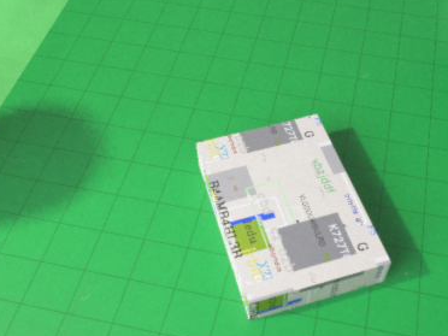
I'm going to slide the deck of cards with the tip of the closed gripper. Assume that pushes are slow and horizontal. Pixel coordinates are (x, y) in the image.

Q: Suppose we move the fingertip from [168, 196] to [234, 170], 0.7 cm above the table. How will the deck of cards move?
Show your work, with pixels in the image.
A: In the image, it goes mostly right.
The center of mass is at [286, 209].
The push's line passes above the center of mass.
Pushing right, above the center of mass, turns it clockwise.
Answer: It slides, and turns clockwise by about 20° (seen from above).
